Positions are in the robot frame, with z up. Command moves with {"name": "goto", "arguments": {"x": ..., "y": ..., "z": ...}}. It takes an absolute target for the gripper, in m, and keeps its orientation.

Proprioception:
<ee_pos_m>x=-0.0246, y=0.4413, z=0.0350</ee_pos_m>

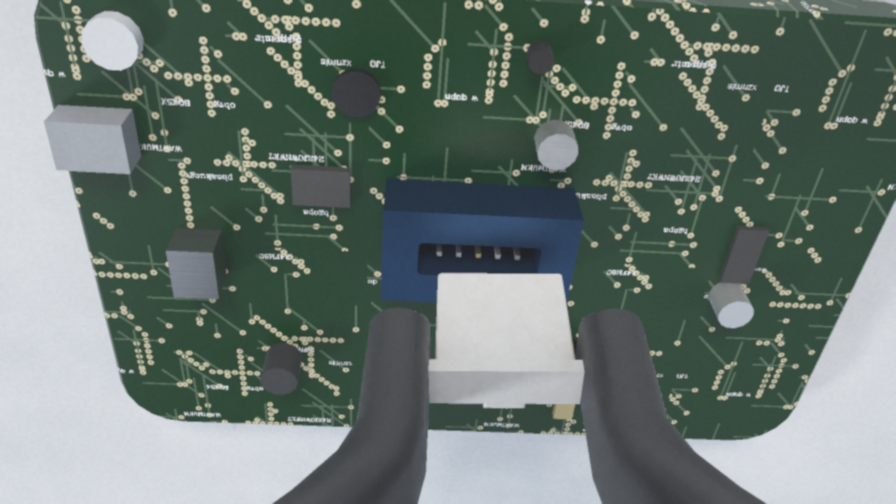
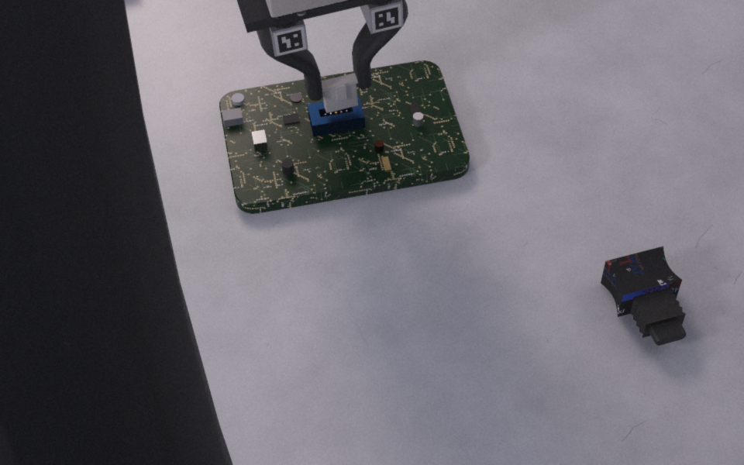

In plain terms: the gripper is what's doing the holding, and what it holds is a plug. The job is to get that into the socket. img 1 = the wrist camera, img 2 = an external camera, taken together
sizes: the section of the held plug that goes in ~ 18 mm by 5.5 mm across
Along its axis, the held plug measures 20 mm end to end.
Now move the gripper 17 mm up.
{"name": "goto", "arguments": {"x": -0.0246, "y": 0.4413, "z": 0.0520}}

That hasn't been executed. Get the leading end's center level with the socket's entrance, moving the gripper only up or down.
{"name": "goto", "arguments": {"x": -0.0246, "y": 0.4413, "z": 0.0307}}
